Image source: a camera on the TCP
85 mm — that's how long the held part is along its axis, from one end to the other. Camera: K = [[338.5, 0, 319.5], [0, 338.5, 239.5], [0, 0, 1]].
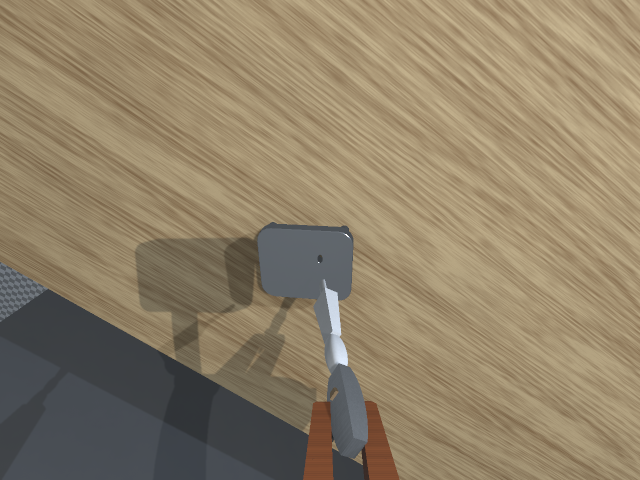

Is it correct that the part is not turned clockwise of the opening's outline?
No
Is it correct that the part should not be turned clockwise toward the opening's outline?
Yes
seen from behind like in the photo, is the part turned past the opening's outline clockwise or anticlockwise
clockwise
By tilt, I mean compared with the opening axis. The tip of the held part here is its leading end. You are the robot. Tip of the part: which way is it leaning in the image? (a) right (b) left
b
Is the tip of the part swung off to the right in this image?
No.
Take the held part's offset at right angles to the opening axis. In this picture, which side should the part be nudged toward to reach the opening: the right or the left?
It should be nudged toward the left.
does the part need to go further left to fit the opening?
yes
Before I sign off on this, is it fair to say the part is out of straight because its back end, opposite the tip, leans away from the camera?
No
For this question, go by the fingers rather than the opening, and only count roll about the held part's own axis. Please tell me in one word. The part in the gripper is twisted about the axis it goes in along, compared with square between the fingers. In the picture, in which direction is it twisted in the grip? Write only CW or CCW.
CW
